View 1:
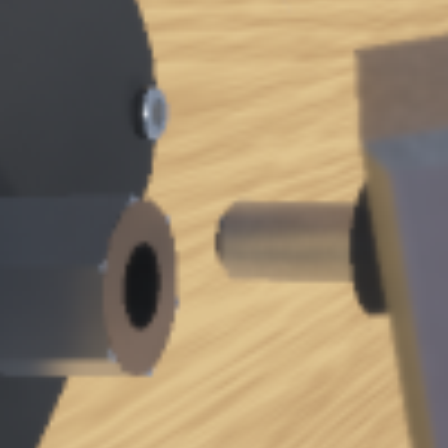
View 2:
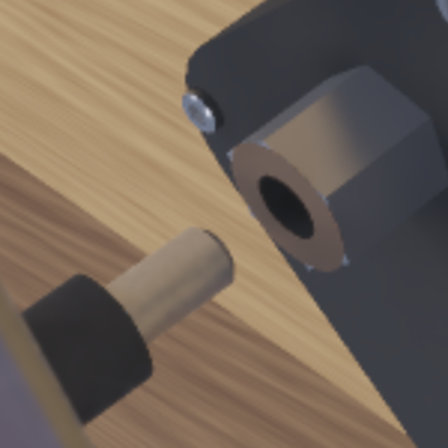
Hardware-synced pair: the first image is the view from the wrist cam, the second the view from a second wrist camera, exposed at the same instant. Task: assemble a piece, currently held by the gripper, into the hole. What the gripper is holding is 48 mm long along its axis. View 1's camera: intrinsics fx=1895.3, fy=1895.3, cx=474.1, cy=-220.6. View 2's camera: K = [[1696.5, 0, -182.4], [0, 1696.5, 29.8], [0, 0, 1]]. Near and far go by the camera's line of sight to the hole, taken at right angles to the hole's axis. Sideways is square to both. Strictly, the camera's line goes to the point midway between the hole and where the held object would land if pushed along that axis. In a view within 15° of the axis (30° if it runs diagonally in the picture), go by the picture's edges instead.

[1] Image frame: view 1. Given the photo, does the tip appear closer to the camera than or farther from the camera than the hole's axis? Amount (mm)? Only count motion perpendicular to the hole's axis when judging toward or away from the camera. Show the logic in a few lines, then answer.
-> View 1: tip at (225, 239), hole at (141, 286)
View 2: tip at (217, 250), hole at (286, 206)
Let g be the gap along the axis, d the offset away from view 1's camera, and s the offset downward in view 1
s ≈ -3.1 mm
In view 1 it looks 5.8 mm out along the axis: 0.9 g + 0.43 d + 0.01 s = 5.8
In view 2 it looks -0.5 mm across the axis (down is positive): -0.85 d - 0.53 s = -0.5
Solving: g = 5.3 mm, d = 2.5 mm
=> Farther, 2.5 mm
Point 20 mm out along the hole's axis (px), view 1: (414, 284)
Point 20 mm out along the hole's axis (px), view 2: (90, 355)
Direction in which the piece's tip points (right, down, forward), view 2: [0.82, -0.50, 0.28]
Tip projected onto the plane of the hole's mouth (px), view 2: (265, 214)
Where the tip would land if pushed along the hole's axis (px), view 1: (158, 240)
